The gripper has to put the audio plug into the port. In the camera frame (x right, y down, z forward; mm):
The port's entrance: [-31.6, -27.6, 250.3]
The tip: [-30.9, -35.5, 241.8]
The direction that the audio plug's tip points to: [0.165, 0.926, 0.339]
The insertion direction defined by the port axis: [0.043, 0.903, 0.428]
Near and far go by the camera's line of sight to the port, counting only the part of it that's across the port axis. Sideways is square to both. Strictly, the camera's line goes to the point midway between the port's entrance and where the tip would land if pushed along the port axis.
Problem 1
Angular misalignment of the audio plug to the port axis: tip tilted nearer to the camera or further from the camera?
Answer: Nearer
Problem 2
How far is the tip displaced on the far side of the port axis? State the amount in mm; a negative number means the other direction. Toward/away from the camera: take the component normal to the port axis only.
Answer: -4.4
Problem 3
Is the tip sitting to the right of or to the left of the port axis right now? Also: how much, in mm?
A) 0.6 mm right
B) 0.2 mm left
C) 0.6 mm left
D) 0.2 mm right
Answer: A
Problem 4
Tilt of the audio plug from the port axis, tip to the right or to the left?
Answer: Right
